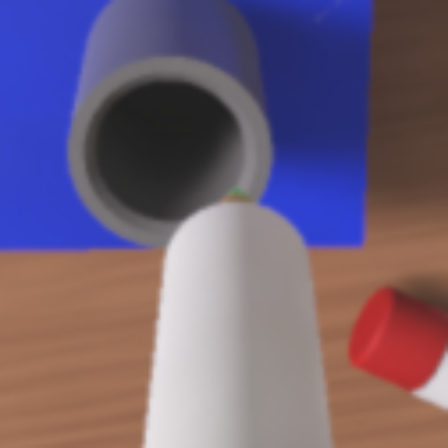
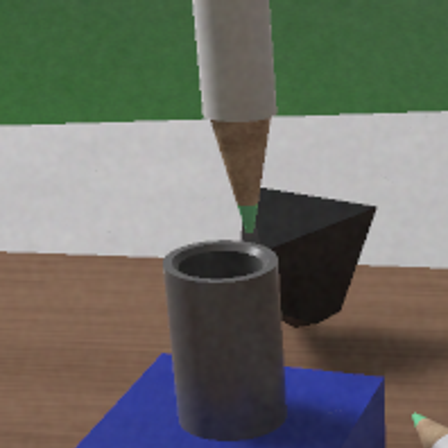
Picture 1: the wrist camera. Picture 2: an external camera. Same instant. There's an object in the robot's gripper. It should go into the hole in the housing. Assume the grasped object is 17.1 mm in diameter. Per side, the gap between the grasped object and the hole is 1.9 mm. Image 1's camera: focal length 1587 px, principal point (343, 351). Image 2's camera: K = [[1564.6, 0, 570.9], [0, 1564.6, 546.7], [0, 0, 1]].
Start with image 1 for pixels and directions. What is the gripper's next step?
Swing the object's tail end 3° away from the camera, pivoting on its leading end. Move the object 8.9 mm left and 2.4 mm towards the camera. Then slide it straight in.
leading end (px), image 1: (237, 194)
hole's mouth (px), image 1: (170, 155)
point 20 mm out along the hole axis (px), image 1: (169, 208)
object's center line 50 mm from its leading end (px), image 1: (238, 342)
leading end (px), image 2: (249, 232)
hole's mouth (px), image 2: (220, 260)
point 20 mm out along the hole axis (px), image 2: (214, 182)
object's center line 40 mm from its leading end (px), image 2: (236, 64)
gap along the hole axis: 9.2 mm
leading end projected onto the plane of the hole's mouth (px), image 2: (252, 267)
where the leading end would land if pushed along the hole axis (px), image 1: (235, 170)
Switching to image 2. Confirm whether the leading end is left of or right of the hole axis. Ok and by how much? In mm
right, 7.6 mm
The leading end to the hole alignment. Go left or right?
left
